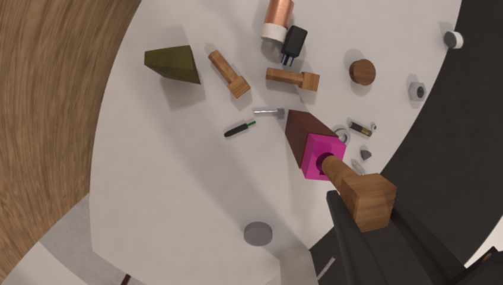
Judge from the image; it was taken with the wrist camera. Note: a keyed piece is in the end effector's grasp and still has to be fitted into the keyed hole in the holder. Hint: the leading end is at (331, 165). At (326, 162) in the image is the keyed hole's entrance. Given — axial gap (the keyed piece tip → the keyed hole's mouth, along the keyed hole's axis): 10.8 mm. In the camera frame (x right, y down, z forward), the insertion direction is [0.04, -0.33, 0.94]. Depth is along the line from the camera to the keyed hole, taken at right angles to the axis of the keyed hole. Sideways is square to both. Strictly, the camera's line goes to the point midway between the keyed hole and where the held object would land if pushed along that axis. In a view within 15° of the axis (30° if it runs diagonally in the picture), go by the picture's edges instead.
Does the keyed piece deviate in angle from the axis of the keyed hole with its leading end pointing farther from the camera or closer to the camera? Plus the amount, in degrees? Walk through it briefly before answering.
If it were straight, the keyed piece would be seen about 33° from end-on
It's seen about 27° from end-on
Its rear end leans 33 - 27 = 6° closer to the camera, so its leading end points farther from the camera
Answer: Farther, 6 degrees
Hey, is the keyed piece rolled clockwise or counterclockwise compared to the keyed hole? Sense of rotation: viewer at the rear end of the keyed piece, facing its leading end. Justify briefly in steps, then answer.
Across its leading end, its midline runs from (321, 166) to (340, 164)
Matched to the keyed hole, that would run from (322, 164) to (340, 166)
So it's rolled about 12° counterclockwise
Answer: Counterclockwise
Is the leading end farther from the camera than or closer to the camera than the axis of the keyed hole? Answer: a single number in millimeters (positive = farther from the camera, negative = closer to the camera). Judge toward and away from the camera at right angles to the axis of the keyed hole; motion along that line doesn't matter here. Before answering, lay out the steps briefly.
Leading end at (331, 165), keyed hole at (326, 162)
Gap along the axis ≈ 10.8 mm
Pushed straight in, it lands at (327, 159)
Its miss has a component of 1.5 px closer to the camera
Scale that way ≈ 1.0 px/mm
Offset = 1.5 / 1.0 = 1.5 mm
Answer: -1.5
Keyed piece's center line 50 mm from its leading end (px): (358, 194)
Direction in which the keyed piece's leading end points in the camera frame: [0.06, -0.22, 0.97]
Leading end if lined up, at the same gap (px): (330, 168)
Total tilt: 7 degrees
